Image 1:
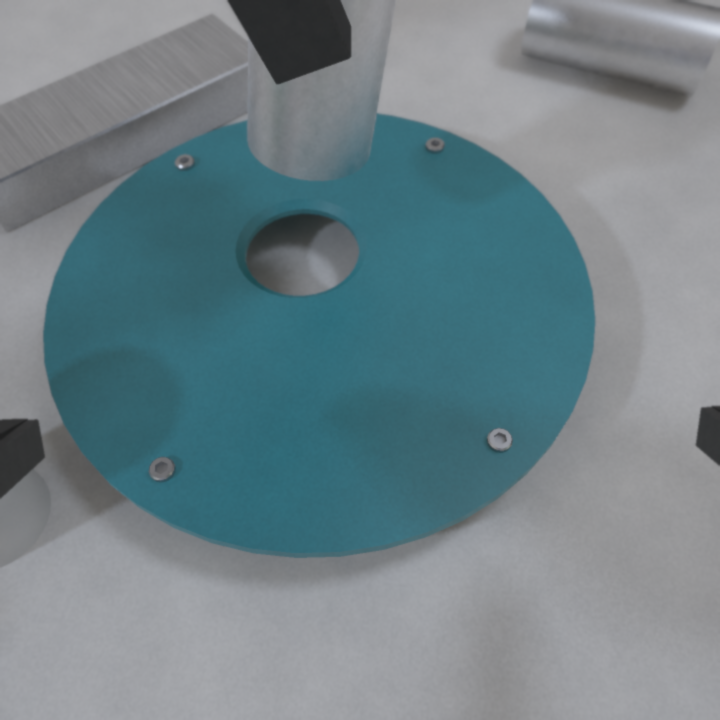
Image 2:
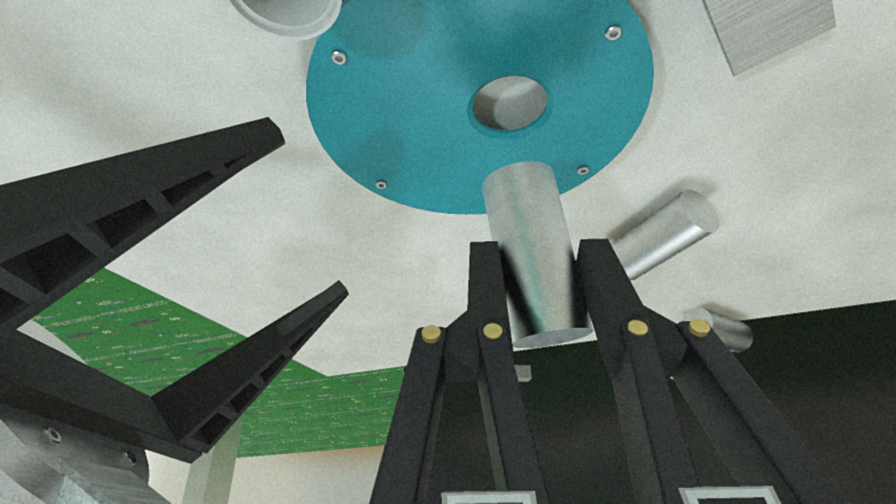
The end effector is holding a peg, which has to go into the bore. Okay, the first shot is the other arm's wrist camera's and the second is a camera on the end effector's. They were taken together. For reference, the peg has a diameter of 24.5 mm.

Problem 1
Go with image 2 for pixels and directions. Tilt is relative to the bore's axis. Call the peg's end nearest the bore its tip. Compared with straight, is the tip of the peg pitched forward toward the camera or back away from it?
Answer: The tip is pitched forward toward the camera.
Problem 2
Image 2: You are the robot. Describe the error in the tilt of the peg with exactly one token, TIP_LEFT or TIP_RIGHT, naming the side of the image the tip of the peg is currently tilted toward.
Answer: TIP_LEFT
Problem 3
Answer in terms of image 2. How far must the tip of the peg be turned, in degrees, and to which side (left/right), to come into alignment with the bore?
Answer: 5.2 degrees, right
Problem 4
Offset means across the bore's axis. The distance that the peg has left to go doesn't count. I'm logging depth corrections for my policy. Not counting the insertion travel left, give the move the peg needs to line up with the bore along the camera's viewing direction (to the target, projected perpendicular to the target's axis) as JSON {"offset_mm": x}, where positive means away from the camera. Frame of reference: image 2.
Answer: {"offset_mm": -4.1}
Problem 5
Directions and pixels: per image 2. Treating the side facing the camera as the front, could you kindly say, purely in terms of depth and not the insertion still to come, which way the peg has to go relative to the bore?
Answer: Toward the front
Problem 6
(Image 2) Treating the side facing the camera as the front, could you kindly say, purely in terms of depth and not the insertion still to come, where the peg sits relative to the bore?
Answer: Behind it
